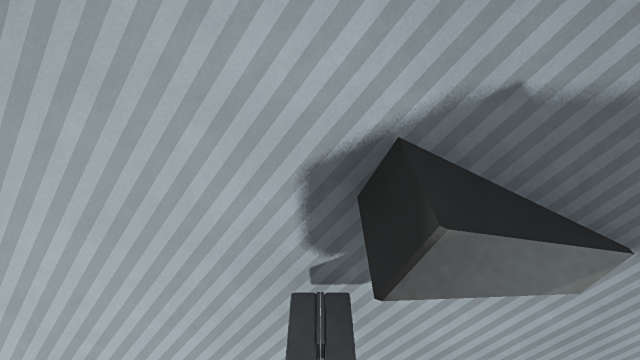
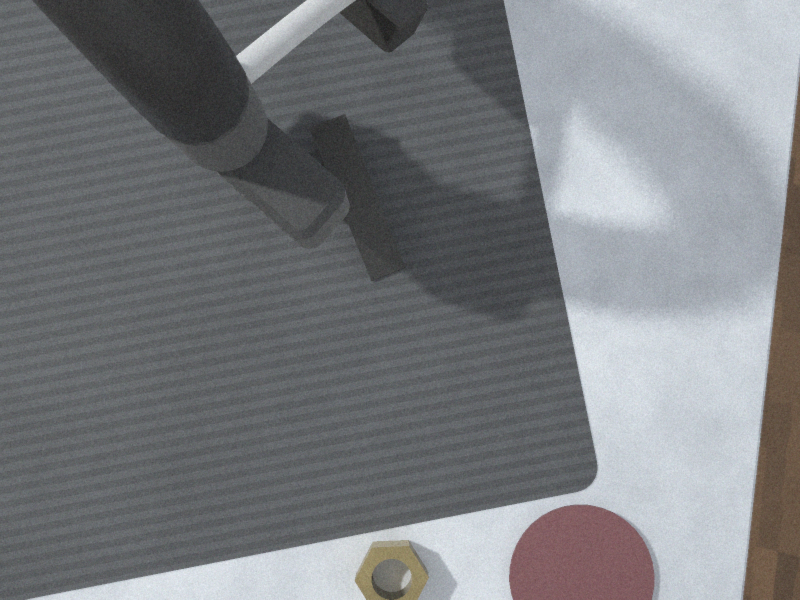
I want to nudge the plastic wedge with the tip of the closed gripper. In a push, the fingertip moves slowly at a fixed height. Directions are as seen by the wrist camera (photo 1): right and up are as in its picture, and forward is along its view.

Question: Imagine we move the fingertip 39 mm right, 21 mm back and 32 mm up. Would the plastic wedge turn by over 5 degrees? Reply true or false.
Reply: true
